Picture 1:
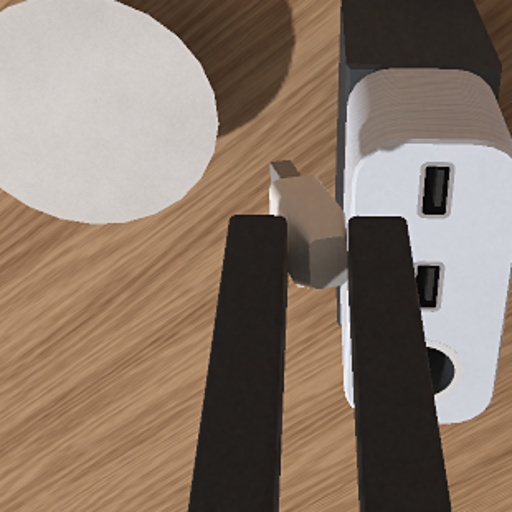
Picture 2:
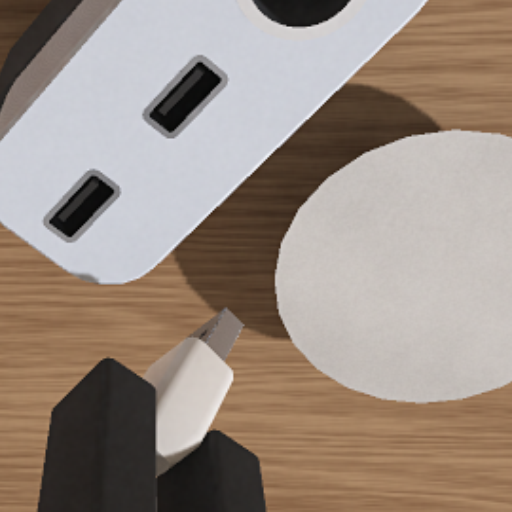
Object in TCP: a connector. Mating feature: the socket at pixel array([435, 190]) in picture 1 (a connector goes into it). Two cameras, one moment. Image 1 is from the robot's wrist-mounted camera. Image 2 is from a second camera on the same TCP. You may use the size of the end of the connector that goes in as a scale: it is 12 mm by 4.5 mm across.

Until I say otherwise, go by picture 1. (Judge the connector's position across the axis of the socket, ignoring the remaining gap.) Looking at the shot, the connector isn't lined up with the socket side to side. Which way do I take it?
Right
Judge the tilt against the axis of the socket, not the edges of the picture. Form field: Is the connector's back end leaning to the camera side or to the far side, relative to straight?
The back end leans 13° to the camera side.
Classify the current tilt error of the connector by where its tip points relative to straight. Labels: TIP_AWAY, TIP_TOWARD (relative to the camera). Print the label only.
TIP_AWAY
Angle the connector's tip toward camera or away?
toward
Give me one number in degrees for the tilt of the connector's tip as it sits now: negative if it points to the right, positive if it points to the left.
+17°
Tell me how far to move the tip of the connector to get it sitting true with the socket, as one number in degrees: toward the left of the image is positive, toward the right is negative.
-17°
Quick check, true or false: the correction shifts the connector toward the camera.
False
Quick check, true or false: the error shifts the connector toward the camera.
True
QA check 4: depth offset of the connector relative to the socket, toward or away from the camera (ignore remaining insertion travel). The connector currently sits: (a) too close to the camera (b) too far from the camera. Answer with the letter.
a
